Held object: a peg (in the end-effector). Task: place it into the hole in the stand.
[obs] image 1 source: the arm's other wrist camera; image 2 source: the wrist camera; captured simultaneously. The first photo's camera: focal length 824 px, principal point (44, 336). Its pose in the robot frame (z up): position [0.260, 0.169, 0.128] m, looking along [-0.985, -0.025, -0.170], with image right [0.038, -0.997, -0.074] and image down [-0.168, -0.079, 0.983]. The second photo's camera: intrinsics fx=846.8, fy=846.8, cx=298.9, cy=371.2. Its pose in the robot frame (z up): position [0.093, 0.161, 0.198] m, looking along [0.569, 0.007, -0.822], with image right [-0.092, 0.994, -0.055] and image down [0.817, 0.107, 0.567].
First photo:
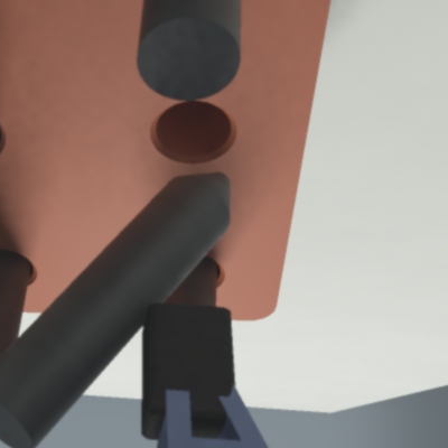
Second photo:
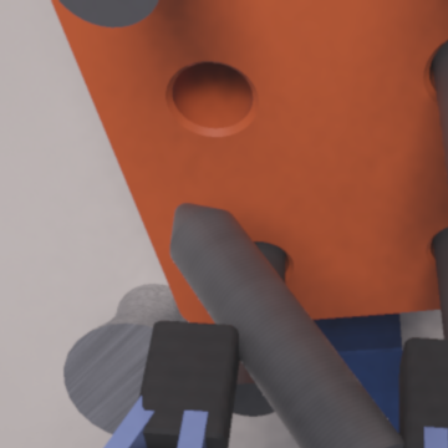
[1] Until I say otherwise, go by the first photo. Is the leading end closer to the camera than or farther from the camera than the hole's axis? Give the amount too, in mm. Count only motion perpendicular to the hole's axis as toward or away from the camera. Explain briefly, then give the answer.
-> The first photo: leading end at (221, 180), hole at (193, 133)
The second photo: leading end at (183, 210), hole at (212, 100)
Let g be the gap along the axis, d the offset away from the first photo's camera, and s the offset to the right in the first photo
s ≈ 4.7 mm
In the first photo it looks 6.6 mm out along the axis: 0.69 g + 0.72 d - 0.02 s = 6.6
In the second photo it looks 15.8 mm out along the axis: 0.63 g - 0.74 d + 0.22 s = 15.8
Solving: g = 16.2 mm, d = -6.2 mm
Final answer: 6.2 mm closer
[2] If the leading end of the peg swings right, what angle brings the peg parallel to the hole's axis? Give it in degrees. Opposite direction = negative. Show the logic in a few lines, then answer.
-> Leading end at (221, 180)
30 mm back along its center line: (98, 314)
If it were straight, that would be at (216, 356)
The difference has a component of 120.5 px left
At about 7.82 px/mm, that's 120.5 / 7.82 = 15.4 mm
Its tail end leans asin(15.4 / 30) = 31° that way, so its leading end points right
Final answer: -31
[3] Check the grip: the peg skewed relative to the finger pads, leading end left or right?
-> right
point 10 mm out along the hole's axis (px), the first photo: (190, 178)
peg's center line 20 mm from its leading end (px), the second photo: (249, 303)
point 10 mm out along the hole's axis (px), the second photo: (208, 146)
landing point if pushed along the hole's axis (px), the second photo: (191, 135)
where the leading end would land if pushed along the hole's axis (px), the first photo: (223, 103)
